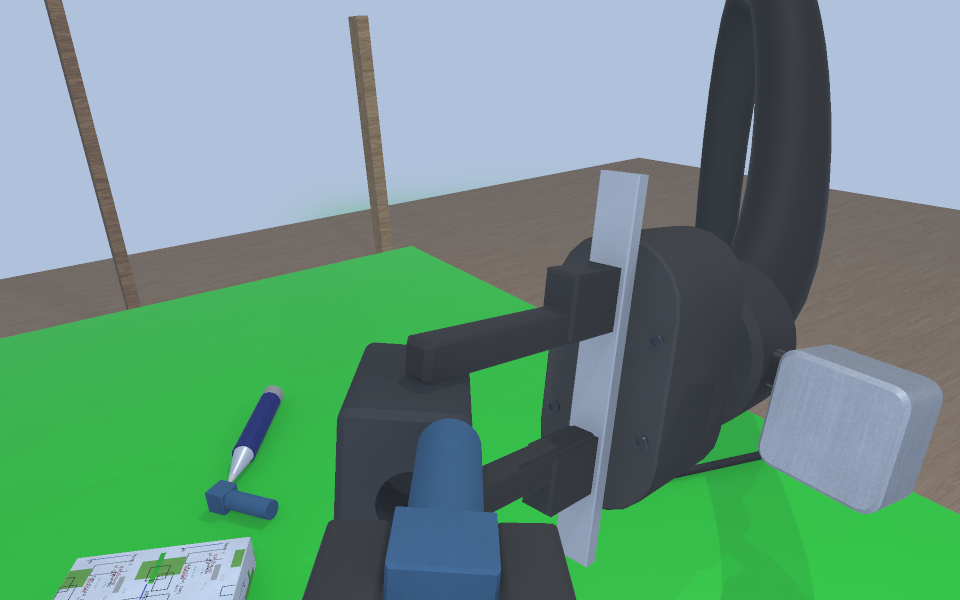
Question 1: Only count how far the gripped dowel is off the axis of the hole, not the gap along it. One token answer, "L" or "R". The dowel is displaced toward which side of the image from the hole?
R
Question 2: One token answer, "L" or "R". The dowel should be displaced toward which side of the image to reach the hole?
L
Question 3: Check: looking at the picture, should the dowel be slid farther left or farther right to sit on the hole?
Farther left
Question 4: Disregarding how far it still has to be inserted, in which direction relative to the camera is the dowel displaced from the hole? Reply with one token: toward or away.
toward
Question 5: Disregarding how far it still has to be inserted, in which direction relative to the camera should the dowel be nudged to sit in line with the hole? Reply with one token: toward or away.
away
